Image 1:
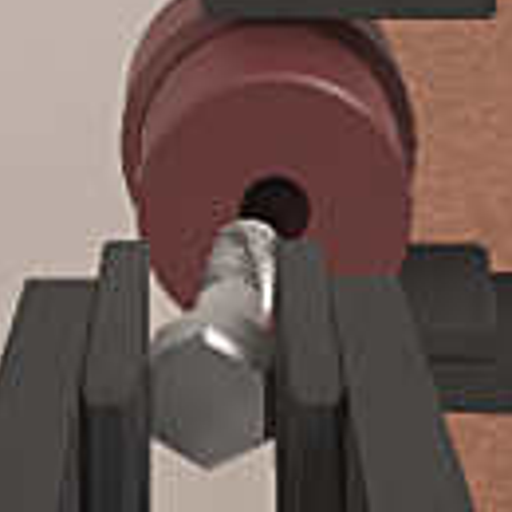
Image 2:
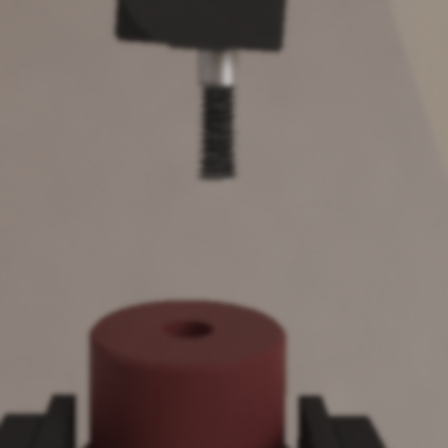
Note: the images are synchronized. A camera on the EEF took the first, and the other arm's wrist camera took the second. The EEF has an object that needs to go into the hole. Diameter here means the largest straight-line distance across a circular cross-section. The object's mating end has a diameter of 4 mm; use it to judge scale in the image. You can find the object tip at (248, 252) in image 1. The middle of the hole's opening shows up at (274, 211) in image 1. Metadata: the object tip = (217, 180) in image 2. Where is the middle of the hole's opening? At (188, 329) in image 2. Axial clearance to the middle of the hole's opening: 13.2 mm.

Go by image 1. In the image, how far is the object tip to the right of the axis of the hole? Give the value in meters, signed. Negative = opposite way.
-0.0017
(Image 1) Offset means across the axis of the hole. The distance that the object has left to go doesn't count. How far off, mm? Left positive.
1.7 mm
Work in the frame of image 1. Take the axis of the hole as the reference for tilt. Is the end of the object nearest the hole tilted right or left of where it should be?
right
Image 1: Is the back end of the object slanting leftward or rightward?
It slants leftward.
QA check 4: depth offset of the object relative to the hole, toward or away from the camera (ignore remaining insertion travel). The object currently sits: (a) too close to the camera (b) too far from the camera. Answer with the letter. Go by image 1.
a
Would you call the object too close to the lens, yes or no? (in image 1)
Yes
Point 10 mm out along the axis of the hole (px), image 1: (280, 273)
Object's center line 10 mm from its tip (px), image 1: (228, 326)
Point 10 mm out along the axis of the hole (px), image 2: (189, 219)
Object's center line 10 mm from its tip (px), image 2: (218, 70)
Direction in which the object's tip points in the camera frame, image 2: [-0.01, 1.00, -0.07]
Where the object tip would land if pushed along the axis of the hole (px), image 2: (216, 322)
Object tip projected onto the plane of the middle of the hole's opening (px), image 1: (244, 172)
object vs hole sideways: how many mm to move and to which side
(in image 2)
2.5 mm, left
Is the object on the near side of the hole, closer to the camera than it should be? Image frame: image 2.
No
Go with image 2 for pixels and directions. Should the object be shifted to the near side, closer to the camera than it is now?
Yes
